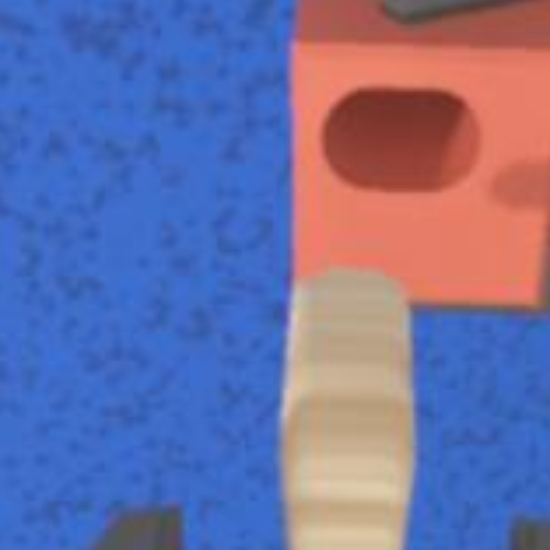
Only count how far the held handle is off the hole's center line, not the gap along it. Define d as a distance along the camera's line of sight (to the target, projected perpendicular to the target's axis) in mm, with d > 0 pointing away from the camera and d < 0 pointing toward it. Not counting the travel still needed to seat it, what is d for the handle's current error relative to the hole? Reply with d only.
7.1
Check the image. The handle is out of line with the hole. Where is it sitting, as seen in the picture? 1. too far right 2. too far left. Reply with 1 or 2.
2
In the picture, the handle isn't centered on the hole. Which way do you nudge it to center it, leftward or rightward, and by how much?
Rightward, 6.1 mm
